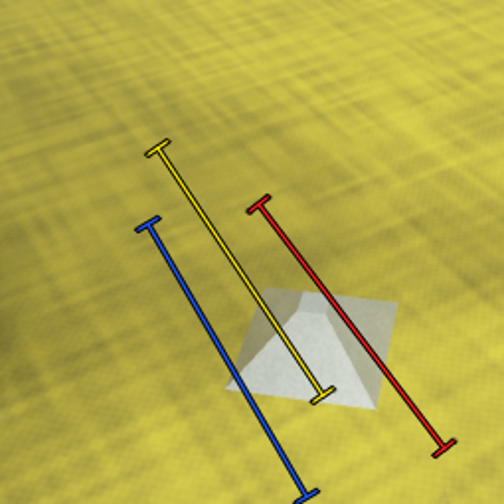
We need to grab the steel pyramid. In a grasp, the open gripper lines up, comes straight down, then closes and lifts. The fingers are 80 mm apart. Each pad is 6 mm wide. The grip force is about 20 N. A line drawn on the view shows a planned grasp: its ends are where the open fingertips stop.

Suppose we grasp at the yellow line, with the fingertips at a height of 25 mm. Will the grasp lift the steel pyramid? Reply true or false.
false
